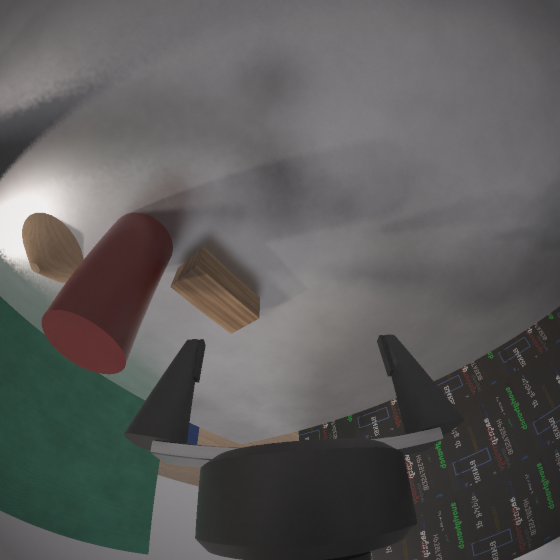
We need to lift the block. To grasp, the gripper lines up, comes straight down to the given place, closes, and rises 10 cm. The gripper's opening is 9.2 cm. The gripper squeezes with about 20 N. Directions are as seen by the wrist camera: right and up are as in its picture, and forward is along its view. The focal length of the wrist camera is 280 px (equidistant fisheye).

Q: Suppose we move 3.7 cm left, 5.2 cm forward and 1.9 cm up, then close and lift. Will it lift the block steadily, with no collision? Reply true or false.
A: true

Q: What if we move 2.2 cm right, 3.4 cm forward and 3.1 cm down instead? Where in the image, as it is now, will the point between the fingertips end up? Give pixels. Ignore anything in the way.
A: (323, 375)

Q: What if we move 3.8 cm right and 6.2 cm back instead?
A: (417, 377)
